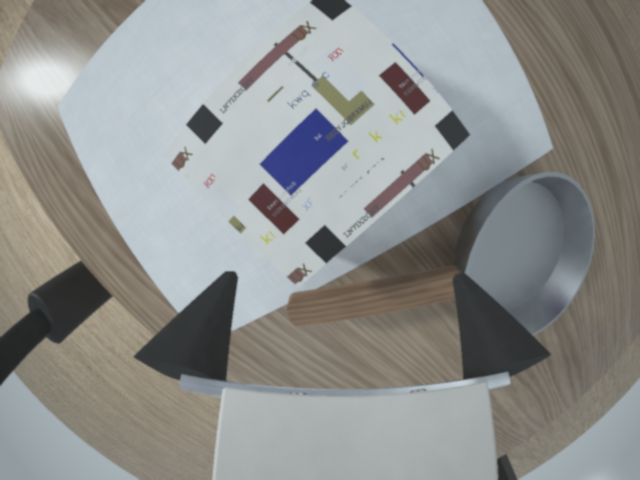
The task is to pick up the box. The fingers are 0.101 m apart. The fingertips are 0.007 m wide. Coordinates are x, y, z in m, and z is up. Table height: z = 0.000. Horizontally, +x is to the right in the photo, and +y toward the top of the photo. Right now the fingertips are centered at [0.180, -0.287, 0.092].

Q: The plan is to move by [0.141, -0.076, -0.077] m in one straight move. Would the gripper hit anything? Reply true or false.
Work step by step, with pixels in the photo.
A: Path of the gripper's tip: [348, 277] to [489, 309]
Height above the table: 0.092 m to 0.015 m
After 0.133 m, a finger hits the pan at [408, 309].
Answer: true

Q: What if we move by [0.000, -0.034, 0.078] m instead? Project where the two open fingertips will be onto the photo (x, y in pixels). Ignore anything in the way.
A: [193, 472] and [501, 463]

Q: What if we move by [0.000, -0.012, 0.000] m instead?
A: [240, 298] and [448, 299]
